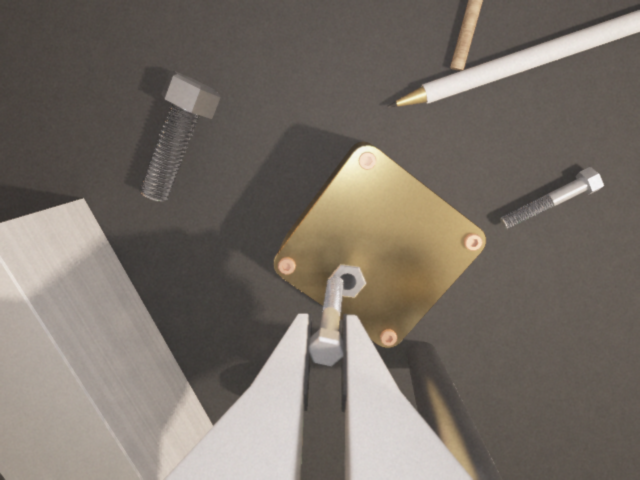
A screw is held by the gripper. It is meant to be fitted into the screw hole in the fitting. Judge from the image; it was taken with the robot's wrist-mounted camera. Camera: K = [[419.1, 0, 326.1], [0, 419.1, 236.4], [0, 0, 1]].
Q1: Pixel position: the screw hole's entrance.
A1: (347, 281)

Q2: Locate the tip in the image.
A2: (335, 282)

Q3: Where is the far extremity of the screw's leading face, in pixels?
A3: (335, 289)

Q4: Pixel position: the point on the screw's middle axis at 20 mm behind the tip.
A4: (331, 312)

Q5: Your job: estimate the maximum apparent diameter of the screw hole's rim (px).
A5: 18 px

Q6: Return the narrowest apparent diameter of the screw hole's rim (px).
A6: 17 px

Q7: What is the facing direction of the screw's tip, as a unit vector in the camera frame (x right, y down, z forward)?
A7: [0.09, -0.40, 0.91]

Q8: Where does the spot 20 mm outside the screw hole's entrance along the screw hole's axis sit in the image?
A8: (348, 303)

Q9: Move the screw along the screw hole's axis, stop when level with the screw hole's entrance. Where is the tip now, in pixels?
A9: (335, 281)

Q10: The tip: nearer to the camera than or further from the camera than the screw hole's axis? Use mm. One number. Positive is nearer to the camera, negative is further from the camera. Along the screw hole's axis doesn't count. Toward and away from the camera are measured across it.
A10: 0.2

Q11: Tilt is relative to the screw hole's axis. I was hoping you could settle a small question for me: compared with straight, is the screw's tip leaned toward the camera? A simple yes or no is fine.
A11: Yes

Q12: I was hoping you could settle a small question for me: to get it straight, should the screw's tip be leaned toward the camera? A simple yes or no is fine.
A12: No
